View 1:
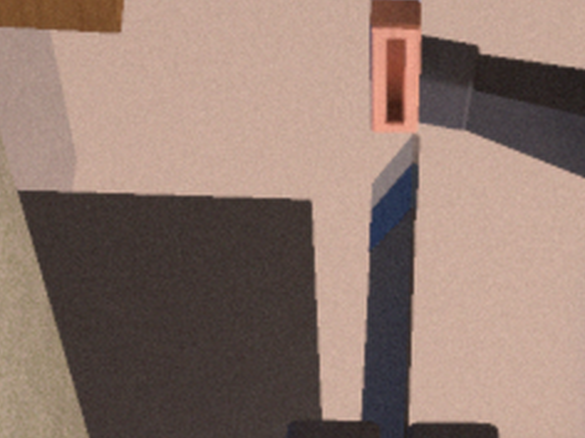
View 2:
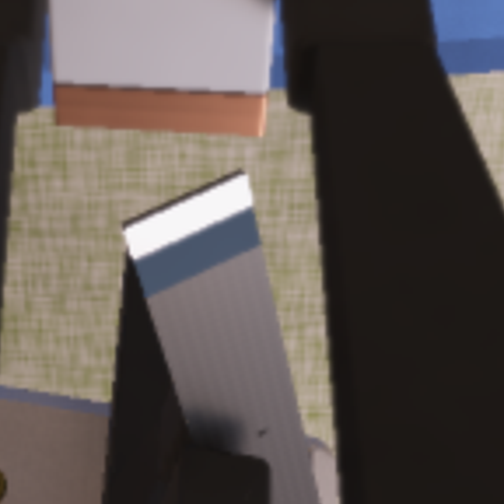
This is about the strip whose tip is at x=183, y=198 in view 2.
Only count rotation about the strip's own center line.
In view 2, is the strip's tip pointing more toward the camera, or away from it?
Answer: toward
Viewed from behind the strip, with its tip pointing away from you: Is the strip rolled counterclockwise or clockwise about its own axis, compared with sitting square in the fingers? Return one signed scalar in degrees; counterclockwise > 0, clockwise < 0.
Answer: -25.3
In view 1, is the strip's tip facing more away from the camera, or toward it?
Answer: away
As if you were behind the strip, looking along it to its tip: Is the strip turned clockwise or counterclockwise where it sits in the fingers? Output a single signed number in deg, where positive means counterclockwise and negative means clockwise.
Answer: -25.3
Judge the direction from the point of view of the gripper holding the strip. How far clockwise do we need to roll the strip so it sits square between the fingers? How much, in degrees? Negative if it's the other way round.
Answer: -25.3
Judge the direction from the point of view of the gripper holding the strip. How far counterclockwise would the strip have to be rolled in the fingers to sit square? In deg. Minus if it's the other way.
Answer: 25.3
